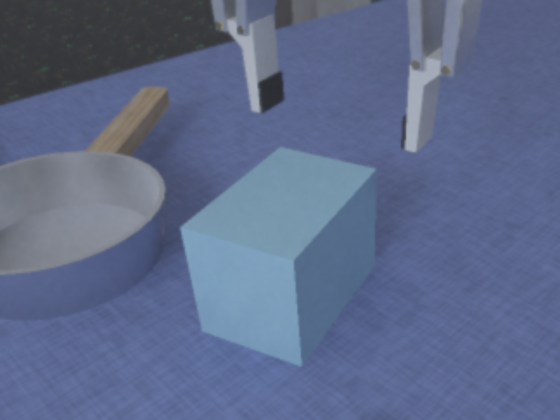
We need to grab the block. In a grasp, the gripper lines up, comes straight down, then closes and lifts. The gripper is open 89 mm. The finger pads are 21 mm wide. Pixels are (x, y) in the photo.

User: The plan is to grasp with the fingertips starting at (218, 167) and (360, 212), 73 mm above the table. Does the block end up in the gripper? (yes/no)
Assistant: no
